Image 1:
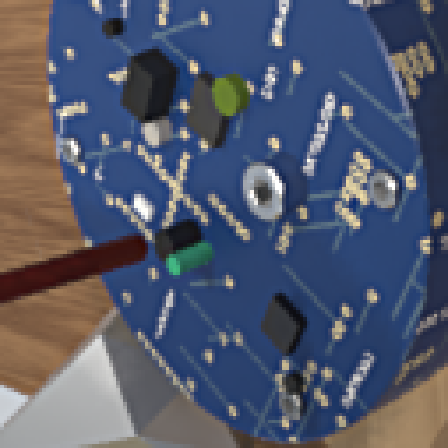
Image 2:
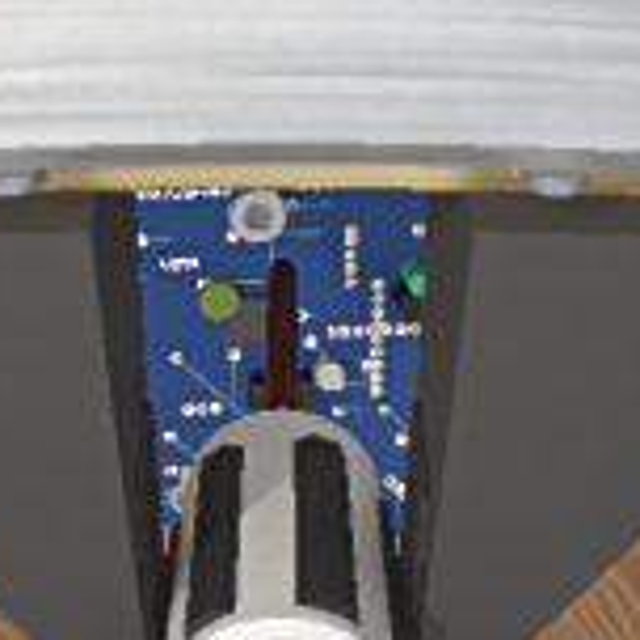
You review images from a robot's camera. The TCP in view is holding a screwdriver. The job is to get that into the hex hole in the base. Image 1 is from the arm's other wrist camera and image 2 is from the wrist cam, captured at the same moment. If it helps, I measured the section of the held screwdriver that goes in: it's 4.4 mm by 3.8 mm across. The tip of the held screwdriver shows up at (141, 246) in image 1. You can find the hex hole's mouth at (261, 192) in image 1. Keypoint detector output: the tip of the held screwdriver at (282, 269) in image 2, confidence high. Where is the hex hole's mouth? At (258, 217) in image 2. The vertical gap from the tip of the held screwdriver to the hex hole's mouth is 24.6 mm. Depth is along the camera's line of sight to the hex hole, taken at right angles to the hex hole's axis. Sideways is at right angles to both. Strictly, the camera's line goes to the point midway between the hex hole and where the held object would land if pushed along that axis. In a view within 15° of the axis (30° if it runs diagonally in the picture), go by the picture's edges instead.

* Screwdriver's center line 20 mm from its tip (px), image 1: (35, 278)
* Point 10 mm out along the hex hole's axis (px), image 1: (215, 213)
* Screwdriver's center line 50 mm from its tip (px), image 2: (282, 413)
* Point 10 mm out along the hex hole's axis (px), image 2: (266, 237)
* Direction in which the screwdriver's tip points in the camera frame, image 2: [0.00, -0.55, 0.83]
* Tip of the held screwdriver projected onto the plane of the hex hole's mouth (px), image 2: (262, 217)
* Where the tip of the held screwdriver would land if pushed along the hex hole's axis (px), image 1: (260, 195)

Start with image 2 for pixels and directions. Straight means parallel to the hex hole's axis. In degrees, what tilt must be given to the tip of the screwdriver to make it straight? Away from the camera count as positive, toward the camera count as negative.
-2.7°

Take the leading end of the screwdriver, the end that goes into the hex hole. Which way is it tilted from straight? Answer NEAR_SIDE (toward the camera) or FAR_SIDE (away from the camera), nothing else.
FAR_SIDE

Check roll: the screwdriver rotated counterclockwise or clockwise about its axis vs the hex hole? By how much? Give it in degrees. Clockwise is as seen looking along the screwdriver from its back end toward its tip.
Hard to tell from this view: probably between 14.0° clockwise and 25.0° counterclockwise. I'd look again from closer, or from another side.

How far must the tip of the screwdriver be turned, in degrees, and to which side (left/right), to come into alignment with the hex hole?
6.9 degrees, left

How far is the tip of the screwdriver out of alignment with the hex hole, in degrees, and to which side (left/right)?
6.9 degrees, right

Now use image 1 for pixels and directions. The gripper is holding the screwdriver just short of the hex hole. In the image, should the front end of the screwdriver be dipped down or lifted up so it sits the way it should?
up

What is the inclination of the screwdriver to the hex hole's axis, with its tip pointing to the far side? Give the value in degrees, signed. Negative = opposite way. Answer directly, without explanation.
6.2

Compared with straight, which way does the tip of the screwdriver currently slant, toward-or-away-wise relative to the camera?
Away from the camera
